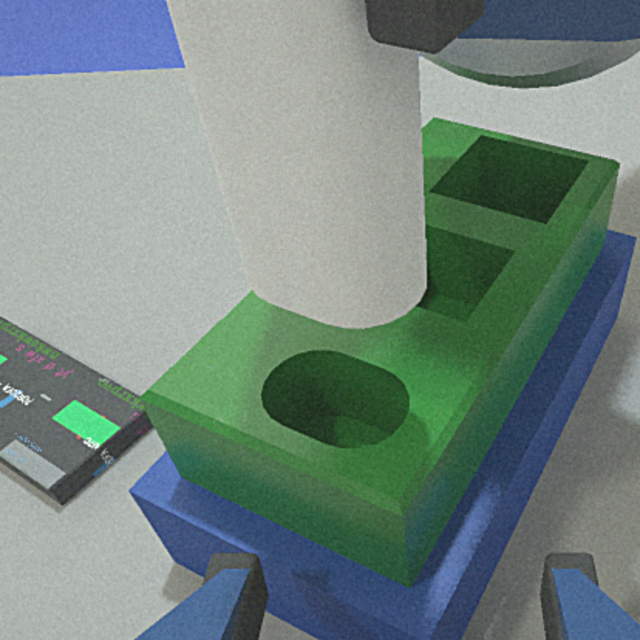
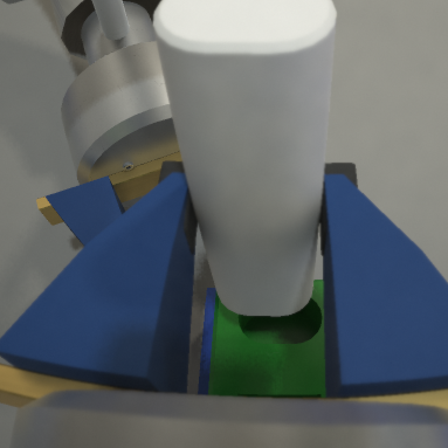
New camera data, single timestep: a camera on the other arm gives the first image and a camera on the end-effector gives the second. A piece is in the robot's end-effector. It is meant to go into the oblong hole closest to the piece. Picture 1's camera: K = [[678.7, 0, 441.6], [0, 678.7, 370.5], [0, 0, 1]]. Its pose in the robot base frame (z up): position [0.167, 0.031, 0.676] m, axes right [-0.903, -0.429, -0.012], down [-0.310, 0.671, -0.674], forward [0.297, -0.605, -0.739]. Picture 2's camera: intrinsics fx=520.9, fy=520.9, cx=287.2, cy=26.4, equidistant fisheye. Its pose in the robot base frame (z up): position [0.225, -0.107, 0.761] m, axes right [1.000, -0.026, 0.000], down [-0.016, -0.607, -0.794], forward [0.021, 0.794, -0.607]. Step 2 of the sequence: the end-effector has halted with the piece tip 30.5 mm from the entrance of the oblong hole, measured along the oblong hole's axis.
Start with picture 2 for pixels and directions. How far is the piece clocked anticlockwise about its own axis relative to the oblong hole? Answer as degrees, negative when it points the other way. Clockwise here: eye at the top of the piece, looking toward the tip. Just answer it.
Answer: 0.0

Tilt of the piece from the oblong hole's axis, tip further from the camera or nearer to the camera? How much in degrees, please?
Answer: 0.0°

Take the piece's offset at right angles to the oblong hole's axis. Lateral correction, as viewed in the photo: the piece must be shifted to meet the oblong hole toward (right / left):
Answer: Right

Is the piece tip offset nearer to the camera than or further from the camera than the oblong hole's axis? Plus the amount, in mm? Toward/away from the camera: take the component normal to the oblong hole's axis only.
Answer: nearer, 0.6 mm

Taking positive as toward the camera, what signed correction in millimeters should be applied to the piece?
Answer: -0.6 mm
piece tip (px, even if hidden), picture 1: (337, 279)
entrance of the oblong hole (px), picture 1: (335, 396)
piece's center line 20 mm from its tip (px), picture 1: (319, 169)
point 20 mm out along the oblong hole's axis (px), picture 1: (320, 321)
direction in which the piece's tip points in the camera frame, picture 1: [0.01, 0.67, 0.74]
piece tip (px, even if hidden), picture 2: (264, 287)
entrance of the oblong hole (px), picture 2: (280, 317)
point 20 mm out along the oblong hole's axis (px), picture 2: (279, 297)
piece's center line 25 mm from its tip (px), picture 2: (261, 251)
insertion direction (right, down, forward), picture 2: [0.00, 0.79, 0.61]
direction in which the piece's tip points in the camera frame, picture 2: [0.00, 0.79, 0.61]
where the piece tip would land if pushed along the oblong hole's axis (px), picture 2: (267, 319)
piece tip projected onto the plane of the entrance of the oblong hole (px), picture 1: (356, 400)
